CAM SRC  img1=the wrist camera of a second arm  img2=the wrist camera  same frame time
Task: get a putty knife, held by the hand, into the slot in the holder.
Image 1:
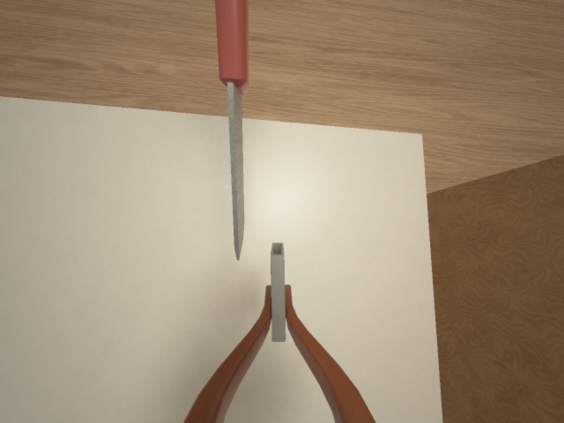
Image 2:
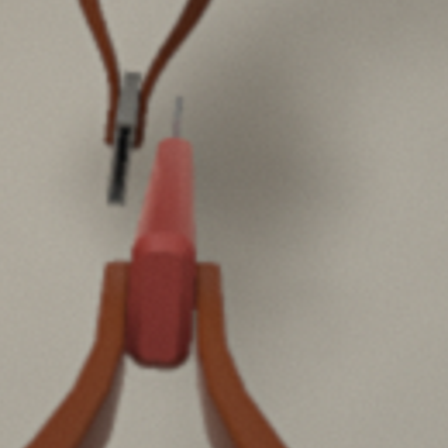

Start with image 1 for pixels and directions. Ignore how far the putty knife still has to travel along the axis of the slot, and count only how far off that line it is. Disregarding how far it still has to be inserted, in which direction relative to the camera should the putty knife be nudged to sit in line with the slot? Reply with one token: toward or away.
away

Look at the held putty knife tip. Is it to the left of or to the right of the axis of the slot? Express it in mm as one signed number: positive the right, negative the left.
-19

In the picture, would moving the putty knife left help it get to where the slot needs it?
No

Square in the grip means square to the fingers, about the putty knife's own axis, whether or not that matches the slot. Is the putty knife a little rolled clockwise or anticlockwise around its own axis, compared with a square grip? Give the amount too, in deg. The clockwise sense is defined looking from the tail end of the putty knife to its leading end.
3° clockwise

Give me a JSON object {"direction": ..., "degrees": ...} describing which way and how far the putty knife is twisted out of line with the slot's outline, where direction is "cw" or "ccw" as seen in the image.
{"direction": "ccw", "degrees": 4}

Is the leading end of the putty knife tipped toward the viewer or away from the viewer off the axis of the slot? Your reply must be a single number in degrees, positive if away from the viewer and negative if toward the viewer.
19

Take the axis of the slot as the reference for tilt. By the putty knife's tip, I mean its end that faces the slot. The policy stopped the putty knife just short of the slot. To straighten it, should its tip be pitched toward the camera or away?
Its tip should be pitched toward the camera.

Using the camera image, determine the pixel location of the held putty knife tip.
(240, 248)

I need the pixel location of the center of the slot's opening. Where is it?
(277, 248)

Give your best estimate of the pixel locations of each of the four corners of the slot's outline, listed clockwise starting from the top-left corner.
(274, 243), (280, 243), (281, 254), (273, 254)

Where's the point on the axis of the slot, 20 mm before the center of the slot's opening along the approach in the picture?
(276, 212)

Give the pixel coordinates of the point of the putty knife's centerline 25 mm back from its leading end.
(239, 198)

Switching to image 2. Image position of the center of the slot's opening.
(120, 164)

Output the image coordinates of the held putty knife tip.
(177, 135)

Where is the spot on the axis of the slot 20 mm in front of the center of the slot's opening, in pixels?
(116, 196)

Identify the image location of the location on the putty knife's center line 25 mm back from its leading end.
(176, 147)

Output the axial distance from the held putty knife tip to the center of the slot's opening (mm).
3

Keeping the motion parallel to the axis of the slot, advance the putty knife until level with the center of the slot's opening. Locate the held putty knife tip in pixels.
(177, 130)

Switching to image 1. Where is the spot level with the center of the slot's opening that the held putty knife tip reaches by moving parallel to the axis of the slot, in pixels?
(240, 255)

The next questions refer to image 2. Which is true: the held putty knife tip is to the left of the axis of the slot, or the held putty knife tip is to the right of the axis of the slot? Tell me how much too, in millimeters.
18 mm right

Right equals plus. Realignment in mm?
-18 mm
